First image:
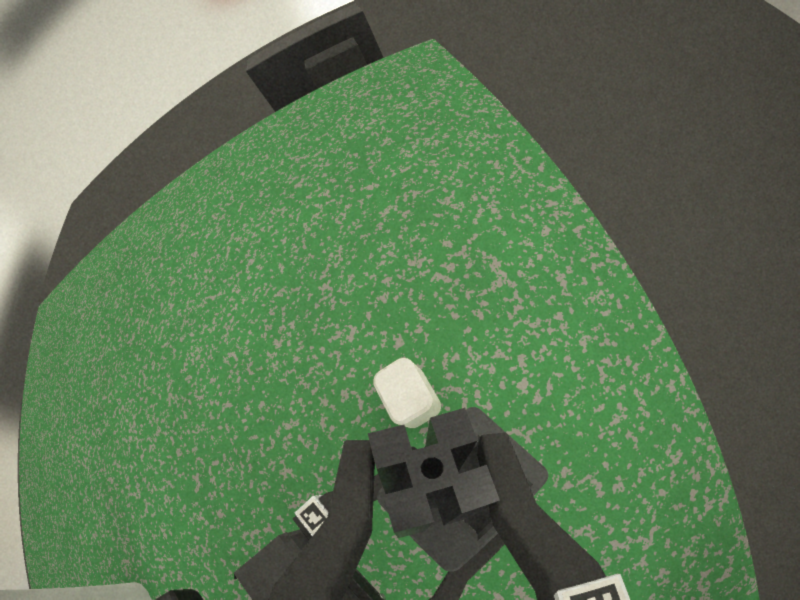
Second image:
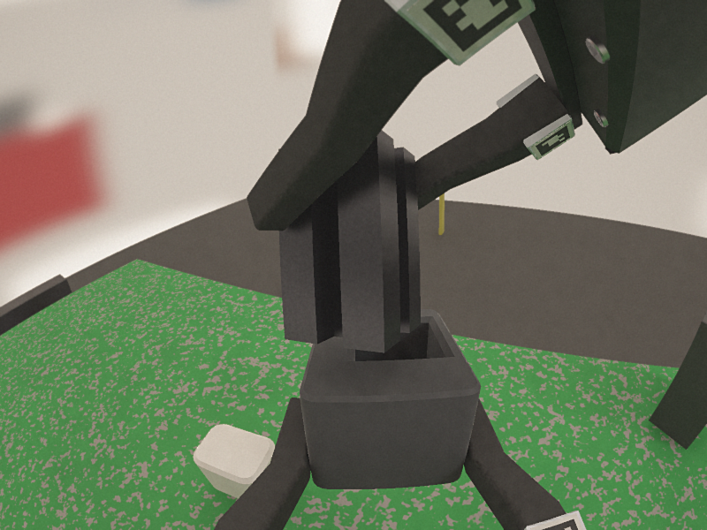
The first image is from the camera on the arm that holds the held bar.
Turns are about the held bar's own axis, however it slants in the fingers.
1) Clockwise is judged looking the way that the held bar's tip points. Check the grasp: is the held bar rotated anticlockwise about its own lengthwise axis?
Yes
